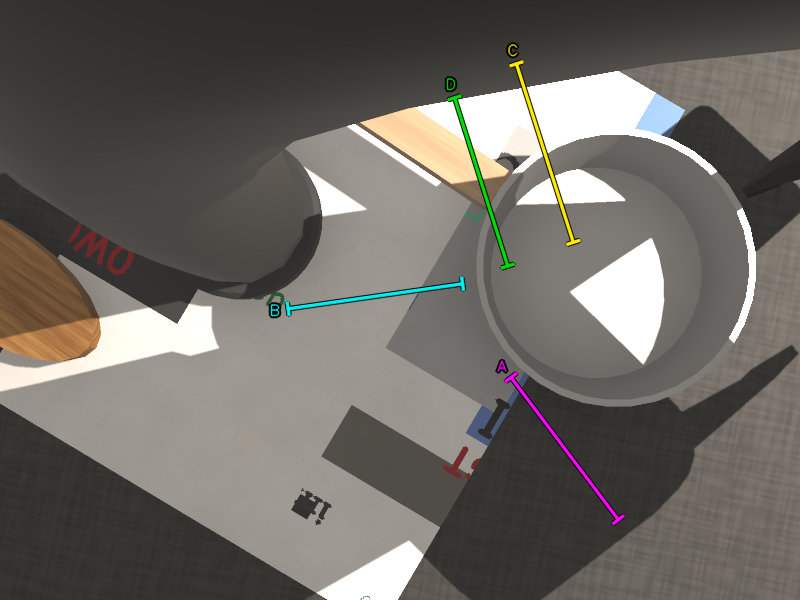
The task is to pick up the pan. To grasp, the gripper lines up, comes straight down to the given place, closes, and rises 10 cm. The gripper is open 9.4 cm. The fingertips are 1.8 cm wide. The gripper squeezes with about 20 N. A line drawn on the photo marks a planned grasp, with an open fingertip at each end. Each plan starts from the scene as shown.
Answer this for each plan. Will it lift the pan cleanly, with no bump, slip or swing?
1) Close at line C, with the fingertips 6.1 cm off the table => No
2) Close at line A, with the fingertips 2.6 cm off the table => No
